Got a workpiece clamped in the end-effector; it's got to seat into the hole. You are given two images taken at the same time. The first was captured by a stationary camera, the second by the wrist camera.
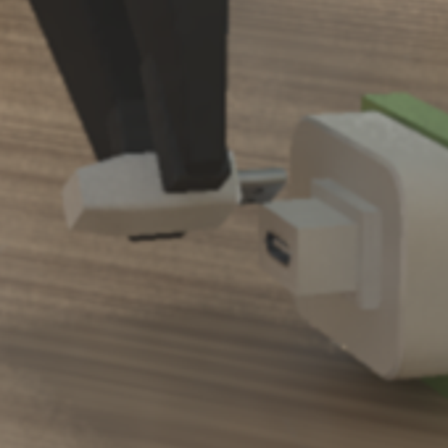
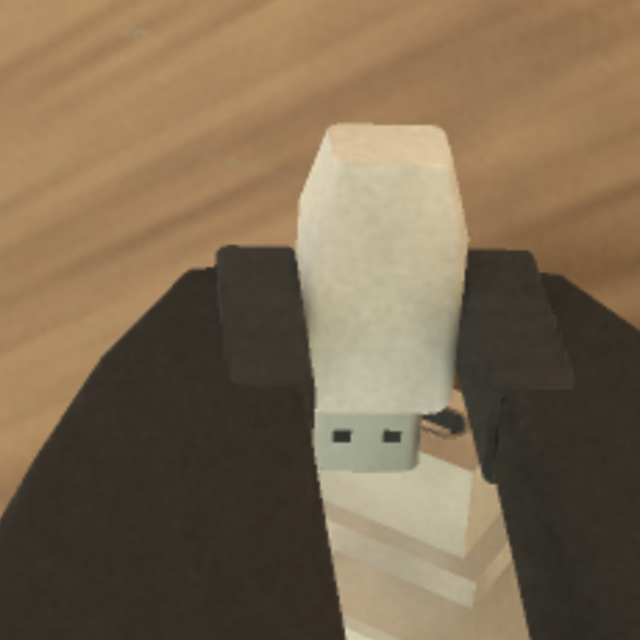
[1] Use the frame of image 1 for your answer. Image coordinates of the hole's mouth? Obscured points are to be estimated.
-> [277, 248]
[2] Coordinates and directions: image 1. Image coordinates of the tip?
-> [277, 185]
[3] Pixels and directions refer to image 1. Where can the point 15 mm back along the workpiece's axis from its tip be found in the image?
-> [164, 193]
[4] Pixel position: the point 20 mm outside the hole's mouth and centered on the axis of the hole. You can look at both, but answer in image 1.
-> [127, 260]
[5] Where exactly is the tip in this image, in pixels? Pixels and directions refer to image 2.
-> [362, 462]
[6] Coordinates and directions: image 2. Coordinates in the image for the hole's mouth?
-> [411, 409]
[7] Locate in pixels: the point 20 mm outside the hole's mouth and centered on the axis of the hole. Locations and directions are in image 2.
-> [433, 183]
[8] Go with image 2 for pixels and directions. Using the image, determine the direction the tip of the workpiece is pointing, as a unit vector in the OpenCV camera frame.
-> [-0.02, 0.90, 0.43]
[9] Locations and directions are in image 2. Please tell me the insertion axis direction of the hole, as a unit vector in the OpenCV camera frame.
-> [-0.02, 0.90, 0.43]
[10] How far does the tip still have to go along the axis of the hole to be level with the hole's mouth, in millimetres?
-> 0.2 mm
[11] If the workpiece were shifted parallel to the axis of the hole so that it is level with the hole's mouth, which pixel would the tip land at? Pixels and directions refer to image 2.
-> [361, 464]
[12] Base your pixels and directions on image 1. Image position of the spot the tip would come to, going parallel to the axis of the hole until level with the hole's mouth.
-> [278, 185]
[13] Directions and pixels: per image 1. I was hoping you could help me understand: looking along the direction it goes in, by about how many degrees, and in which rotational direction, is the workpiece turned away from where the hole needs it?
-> 34° counterclockwise
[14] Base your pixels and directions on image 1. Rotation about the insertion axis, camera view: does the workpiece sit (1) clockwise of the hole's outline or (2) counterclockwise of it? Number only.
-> 2
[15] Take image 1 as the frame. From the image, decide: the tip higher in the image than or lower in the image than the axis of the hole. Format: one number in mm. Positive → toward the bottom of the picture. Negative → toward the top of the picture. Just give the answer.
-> -8.0
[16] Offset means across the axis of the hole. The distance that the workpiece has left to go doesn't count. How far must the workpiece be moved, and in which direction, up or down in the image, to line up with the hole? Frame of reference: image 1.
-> 8.0 mm down
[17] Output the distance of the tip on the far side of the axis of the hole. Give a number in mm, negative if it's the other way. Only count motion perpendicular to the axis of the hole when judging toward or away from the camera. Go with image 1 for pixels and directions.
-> -2.1
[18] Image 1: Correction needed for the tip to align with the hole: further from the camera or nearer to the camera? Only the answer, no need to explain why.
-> Further
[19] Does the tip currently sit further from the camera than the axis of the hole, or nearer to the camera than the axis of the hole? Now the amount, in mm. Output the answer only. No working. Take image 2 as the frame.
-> Nearer, 7.6 mm
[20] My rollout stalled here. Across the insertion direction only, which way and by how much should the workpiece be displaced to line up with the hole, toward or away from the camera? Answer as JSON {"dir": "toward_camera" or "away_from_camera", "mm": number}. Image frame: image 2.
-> {"dir": "away_from_camera", "mm": 7.6}
